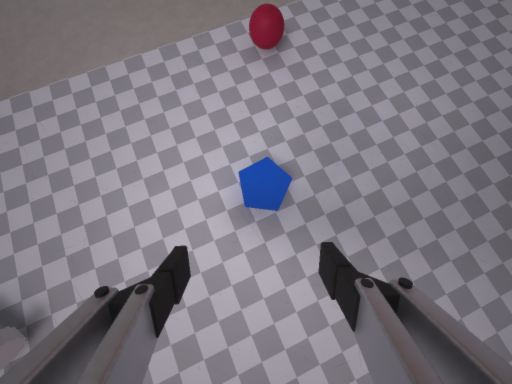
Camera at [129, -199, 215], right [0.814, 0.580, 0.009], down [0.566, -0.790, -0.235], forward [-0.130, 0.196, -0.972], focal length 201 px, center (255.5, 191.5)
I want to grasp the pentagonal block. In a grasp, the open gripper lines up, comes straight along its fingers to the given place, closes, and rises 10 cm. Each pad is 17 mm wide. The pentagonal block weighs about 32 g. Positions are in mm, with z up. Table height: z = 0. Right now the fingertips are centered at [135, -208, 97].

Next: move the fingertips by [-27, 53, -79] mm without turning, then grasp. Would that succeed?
No
